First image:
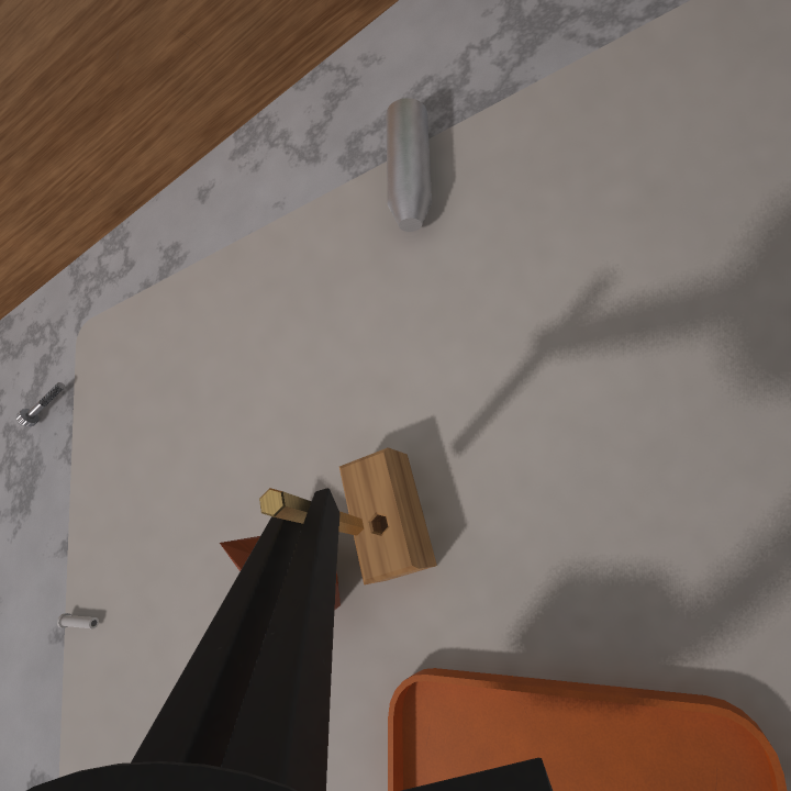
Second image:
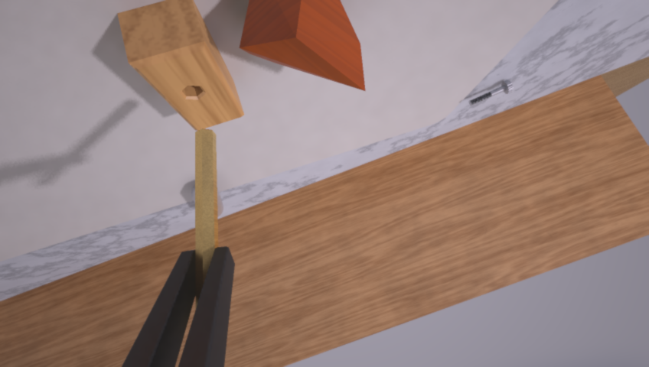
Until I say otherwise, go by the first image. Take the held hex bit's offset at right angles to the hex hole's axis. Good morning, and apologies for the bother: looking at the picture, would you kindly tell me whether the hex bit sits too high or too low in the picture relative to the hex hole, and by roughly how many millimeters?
Too low, by 1.2 mm
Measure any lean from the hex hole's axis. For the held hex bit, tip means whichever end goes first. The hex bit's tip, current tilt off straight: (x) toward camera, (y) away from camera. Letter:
y
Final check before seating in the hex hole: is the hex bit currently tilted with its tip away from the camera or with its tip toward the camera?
It is tilted with its tip 13° away from the camera.
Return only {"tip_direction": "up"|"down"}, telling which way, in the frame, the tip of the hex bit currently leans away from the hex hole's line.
{"tip_direction": "down"}
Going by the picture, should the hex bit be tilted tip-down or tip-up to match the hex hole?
tip-up
